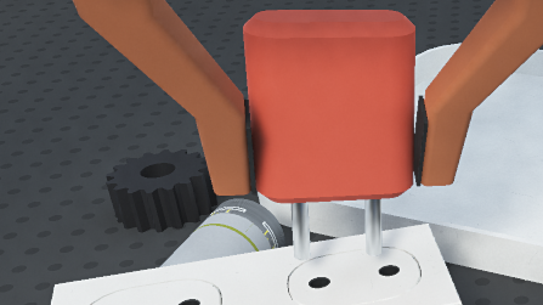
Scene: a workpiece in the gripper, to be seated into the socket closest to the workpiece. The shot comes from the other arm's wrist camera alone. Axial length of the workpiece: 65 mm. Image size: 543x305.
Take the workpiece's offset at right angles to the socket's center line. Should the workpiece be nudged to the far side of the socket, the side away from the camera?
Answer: No
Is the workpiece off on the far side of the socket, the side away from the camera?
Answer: Yes
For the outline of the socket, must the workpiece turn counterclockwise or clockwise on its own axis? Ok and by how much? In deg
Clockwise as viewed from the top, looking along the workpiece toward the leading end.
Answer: counterclockwise, 1°
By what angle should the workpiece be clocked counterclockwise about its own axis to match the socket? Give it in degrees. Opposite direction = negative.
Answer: 1
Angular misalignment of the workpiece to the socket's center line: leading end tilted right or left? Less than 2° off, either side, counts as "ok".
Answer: left
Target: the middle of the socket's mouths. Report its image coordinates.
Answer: [354, 276]
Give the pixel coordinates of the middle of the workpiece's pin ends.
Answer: [338, 255]
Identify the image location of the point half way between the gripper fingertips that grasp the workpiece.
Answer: [336, 176]
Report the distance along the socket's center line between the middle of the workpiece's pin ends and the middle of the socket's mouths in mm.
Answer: 6.0 mm
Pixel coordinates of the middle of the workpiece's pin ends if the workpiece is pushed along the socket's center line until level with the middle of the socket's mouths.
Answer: [341, 274]
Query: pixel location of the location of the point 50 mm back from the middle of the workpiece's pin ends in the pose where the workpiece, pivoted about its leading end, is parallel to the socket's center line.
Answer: [309, 77]
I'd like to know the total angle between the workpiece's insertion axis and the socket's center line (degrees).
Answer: 6°
